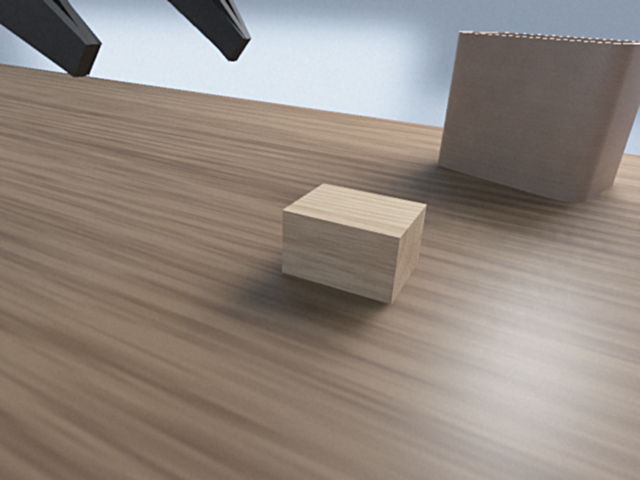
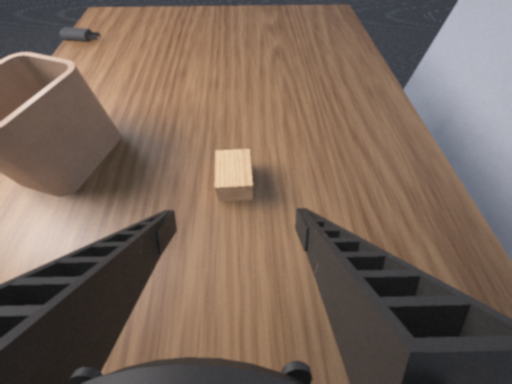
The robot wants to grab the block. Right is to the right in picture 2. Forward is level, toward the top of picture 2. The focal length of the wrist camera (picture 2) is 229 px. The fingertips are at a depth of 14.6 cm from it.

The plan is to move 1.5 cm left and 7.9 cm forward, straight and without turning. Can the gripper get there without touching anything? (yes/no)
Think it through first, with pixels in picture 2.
Path of the gripper's tip: (236, 219) to (222, 131)
Height above the table: 7.8 cm to 7.8 cm
Nothing is in the way.
Answer: yes

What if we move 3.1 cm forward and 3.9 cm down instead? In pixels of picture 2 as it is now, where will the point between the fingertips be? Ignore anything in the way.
(240, 206)

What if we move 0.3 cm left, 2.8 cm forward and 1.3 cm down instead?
(235, 193)

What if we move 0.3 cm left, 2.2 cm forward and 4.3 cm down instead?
(237, 217)

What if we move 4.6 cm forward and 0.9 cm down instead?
(238, 170)

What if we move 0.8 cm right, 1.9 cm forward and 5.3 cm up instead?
(247, 137)

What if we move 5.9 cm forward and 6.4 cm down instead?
(242, 192)

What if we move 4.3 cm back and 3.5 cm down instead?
(236, 300)
